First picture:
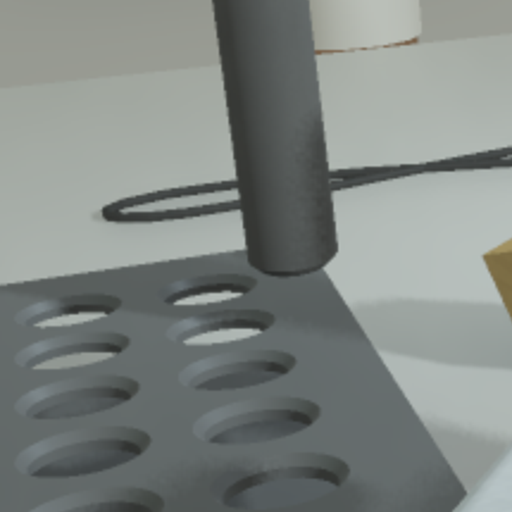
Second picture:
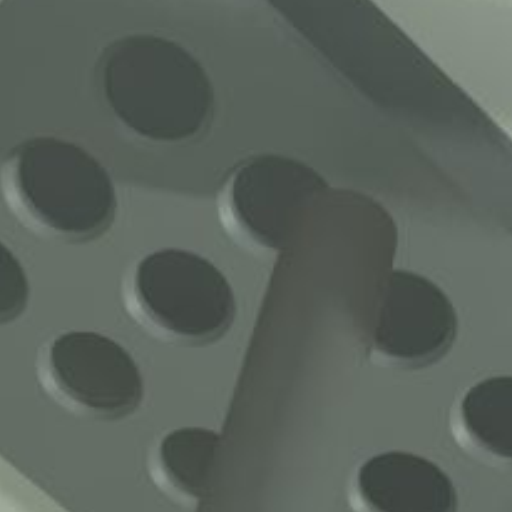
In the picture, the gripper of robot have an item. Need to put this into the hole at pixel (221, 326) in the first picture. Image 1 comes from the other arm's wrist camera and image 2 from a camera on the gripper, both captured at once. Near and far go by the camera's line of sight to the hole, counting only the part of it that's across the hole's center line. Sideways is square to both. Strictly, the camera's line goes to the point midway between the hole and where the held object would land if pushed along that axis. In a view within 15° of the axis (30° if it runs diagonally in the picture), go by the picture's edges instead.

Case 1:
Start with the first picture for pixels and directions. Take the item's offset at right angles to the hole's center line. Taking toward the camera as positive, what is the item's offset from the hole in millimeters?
3 mm
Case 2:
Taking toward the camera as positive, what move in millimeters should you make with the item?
-3 mm
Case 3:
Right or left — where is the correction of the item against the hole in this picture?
Left
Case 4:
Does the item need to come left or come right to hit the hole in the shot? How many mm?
Left, 10 mm
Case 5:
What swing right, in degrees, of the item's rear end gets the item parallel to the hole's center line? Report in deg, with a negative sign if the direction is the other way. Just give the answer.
1
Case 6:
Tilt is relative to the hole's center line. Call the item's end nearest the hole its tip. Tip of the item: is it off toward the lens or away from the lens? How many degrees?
Away from the lens, 7°
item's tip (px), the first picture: (294, 262)
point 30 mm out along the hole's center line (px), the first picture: (193, 96)
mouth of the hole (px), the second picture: (277, 210)
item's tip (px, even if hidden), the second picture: (344, 226)
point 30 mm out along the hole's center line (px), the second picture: (192, 375)
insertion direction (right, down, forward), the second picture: [0.27, -0.61, 0.74]
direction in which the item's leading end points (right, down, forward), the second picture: [0.20, -0.69, 0.69]
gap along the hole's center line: 8 mm
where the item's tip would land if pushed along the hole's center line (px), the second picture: (362, 186)
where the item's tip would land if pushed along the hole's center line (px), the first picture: (300, 322)
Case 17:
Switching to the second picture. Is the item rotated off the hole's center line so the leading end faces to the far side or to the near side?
near side
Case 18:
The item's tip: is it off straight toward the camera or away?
Toward, by 4°.
